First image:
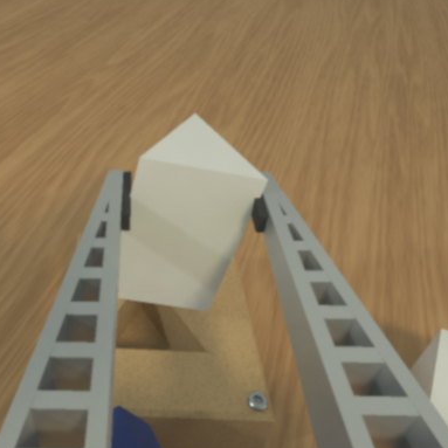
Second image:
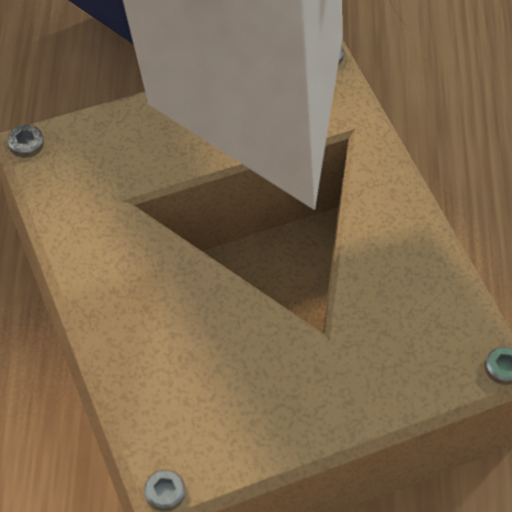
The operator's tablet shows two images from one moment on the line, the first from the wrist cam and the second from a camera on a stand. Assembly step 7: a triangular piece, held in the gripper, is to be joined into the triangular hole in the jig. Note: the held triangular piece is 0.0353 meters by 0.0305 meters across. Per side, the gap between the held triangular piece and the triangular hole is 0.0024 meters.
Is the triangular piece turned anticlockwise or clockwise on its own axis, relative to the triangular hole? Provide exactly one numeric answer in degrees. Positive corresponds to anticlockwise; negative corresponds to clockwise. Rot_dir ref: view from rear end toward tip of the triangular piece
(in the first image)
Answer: -1
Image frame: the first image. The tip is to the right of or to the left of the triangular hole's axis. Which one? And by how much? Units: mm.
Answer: 0 mm
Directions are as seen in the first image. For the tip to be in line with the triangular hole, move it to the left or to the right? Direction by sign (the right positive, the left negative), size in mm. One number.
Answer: 0
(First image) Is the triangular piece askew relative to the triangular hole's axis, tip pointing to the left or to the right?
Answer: left
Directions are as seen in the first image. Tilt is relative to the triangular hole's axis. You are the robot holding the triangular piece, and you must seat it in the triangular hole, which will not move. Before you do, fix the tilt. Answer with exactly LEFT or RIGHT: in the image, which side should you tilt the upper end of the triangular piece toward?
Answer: LEFT
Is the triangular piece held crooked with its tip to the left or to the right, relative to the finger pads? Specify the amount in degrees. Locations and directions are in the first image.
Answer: left, 11°
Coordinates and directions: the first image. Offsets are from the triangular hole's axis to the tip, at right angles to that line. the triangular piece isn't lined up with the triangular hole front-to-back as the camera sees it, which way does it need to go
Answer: back, away from the camera
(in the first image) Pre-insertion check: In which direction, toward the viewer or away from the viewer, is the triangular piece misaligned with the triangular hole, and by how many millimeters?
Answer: Toward the viewer, 3 mm
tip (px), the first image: (156, 280)
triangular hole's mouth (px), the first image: (148, 319)
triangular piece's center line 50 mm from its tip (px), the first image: (195, 165)
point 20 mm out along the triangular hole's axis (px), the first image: (154, 285)
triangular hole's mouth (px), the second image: (269, 219)
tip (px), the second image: (268, 114)
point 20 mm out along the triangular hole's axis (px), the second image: (274, 152)
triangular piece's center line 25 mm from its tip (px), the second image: (257, 11)
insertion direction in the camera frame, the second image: [-0.04, 0.50, 0.87]
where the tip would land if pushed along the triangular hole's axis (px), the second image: (262, 205)
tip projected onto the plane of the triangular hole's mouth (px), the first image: (148, 327)
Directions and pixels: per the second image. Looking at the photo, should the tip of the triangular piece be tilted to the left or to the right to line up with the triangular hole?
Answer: To the left.
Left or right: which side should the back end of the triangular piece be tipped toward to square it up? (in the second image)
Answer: Right
